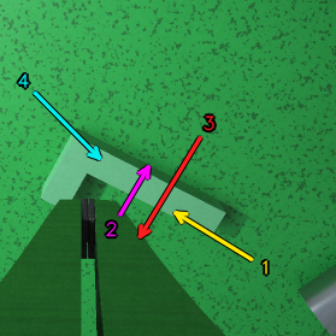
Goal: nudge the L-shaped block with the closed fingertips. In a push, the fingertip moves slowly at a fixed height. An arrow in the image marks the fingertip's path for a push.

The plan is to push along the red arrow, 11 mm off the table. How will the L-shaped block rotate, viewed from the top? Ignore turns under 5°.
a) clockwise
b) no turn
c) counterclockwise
a

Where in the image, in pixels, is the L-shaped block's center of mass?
(126, 180)

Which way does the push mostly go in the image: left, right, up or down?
down
